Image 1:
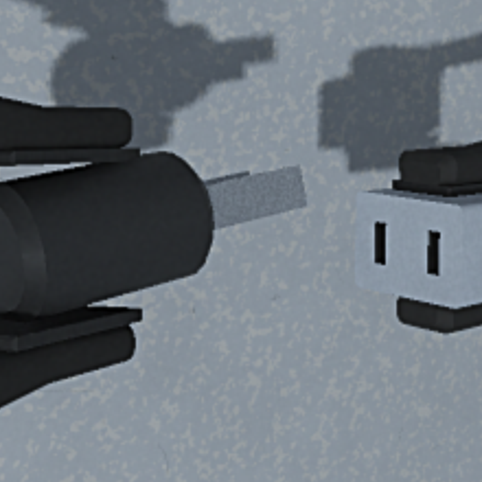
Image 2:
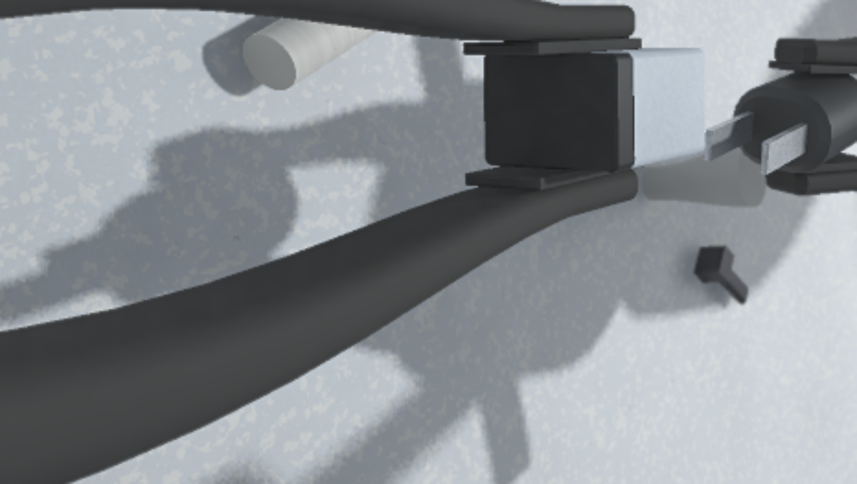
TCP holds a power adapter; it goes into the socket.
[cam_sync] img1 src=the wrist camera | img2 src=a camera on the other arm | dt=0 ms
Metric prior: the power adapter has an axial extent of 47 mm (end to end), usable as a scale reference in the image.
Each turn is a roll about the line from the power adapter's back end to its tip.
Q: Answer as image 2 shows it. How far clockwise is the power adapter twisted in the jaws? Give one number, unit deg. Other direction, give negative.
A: 5
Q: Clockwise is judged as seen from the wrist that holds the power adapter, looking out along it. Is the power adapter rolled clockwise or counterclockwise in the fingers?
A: counterclockwise
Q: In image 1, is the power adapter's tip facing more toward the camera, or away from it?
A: away
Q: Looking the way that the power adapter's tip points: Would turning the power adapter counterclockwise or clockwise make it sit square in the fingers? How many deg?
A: 5° clockwise
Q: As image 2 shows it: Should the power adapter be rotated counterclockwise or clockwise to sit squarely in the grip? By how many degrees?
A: 5° counterclockwise
